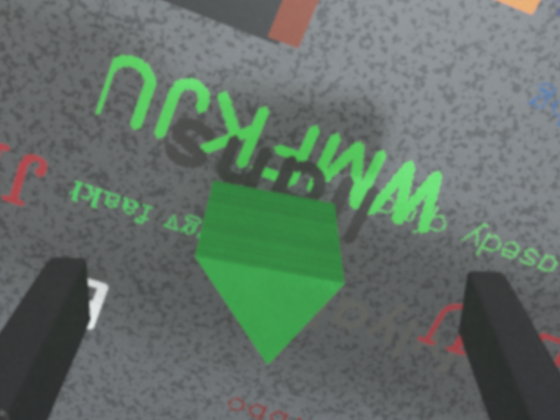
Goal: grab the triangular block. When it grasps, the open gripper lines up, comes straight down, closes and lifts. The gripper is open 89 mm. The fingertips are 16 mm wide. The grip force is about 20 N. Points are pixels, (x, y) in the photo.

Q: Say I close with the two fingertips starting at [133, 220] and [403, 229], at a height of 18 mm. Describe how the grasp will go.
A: It's held firmly, and lifts cleanly.
